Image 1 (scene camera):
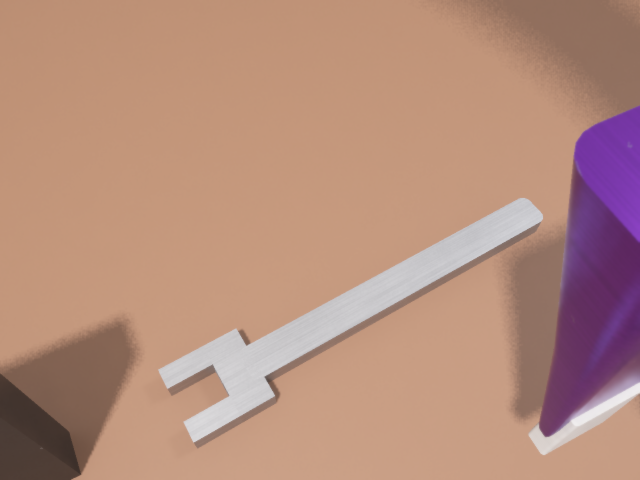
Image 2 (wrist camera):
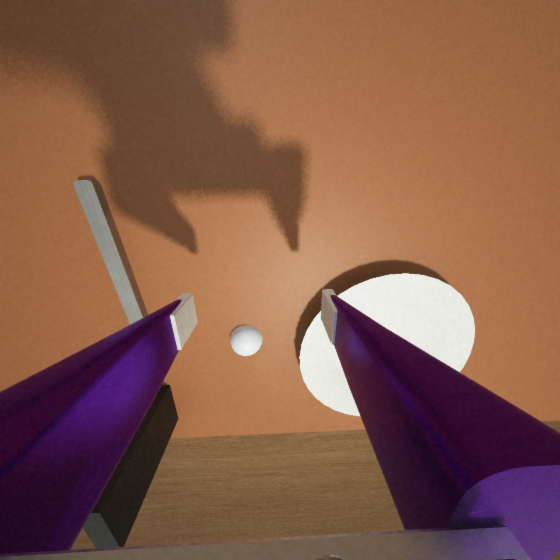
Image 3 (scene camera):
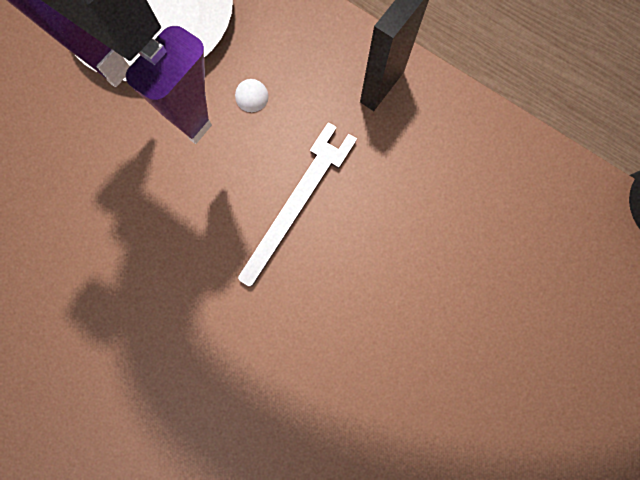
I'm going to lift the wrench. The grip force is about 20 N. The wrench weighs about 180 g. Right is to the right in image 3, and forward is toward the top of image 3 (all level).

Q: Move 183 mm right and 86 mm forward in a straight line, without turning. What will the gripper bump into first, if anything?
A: The tall block
